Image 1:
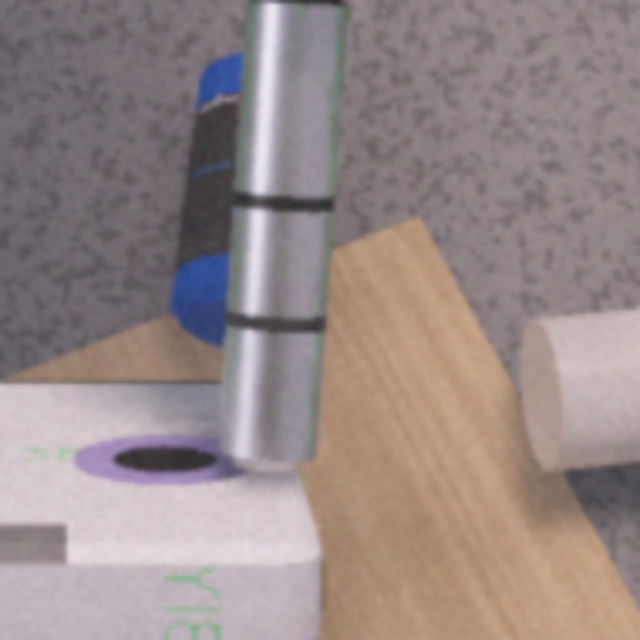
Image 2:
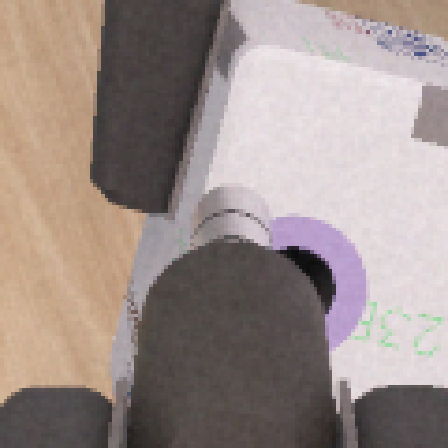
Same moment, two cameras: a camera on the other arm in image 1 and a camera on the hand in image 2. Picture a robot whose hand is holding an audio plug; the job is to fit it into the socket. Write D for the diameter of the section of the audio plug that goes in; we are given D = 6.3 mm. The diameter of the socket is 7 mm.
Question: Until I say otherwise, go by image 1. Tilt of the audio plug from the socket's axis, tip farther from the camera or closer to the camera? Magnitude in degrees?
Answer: closer, 5°
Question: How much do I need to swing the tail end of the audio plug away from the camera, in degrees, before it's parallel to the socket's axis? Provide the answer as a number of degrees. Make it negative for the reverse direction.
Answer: -5
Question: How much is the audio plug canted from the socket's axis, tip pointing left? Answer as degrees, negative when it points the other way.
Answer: 3
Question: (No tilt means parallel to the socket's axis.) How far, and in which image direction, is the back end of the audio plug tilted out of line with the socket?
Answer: 3° to the right
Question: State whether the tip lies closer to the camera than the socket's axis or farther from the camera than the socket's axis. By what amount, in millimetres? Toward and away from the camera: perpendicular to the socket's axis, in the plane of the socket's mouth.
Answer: closer, 4 mm
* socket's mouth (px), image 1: (164, 459)
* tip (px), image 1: (266, 465)
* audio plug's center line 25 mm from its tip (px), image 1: (293, 70)
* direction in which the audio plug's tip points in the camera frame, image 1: [-0.05, 0.98, 0.19]
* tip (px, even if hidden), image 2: (231, 219)
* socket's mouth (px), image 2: (292, 289)
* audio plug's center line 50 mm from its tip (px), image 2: (232, 428)
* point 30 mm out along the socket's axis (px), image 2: (334, 382)
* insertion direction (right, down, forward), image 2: [-0.06, -0.12, 0.99]
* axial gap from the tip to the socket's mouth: 1 mm
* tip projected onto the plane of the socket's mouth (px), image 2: (231, 217)
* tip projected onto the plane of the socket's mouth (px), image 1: (266, 479)
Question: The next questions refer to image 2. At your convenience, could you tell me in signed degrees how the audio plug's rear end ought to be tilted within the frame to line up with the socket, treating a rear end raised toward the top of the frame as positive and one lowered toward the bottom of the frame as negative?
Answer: +4°
